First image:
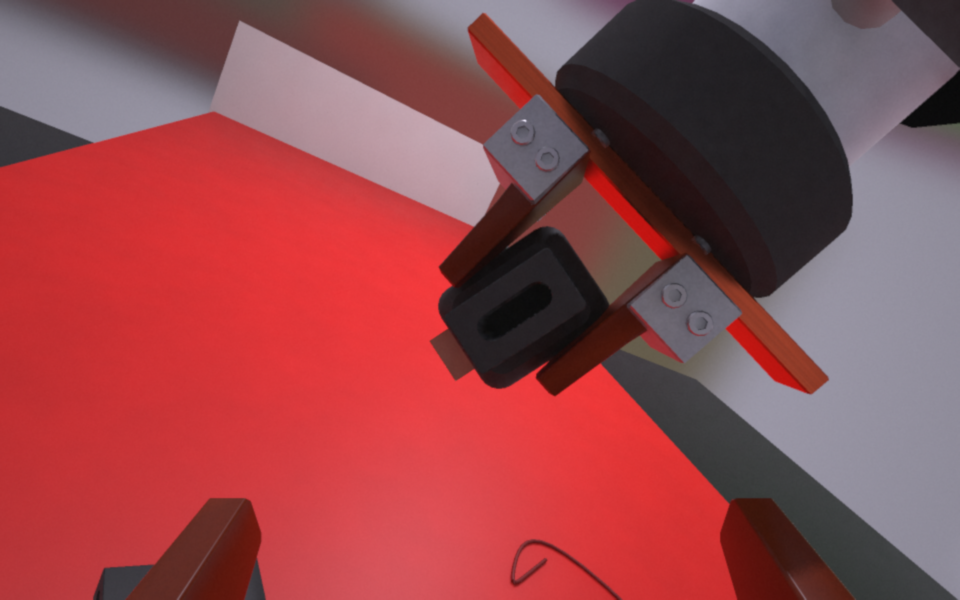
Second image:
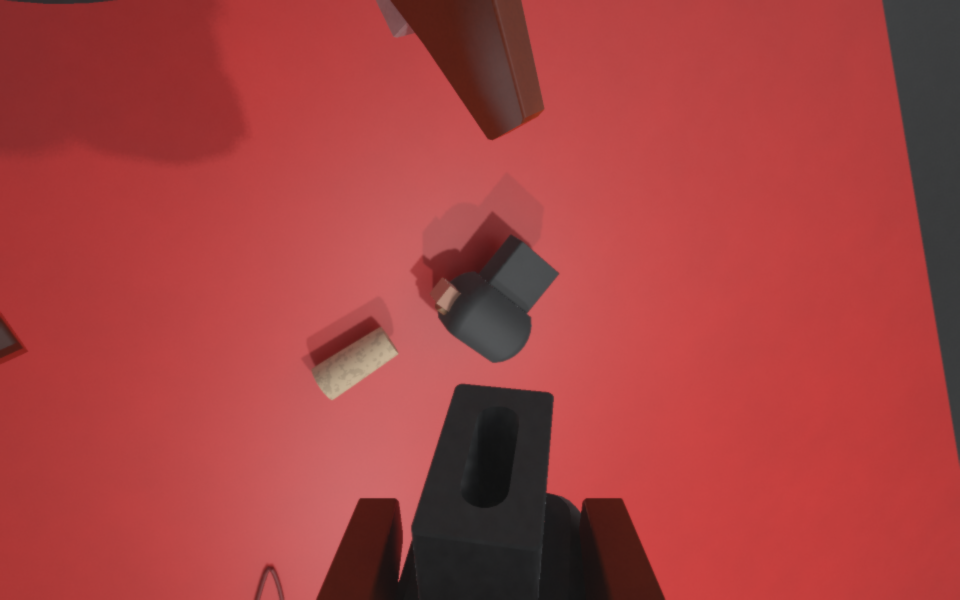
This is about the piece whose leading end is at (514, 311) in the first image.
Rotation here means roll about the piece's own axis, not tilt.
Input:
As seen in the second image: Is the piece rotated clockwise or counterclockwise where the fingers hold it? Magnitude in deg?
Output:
Clockwise, 9°
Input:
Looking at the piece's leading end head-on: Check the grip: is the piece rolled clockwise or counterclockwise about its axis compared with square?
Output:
Clockwise
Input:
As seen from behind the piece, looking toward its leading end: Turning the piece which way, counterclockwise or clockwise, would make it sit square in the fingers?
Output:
Clockwise
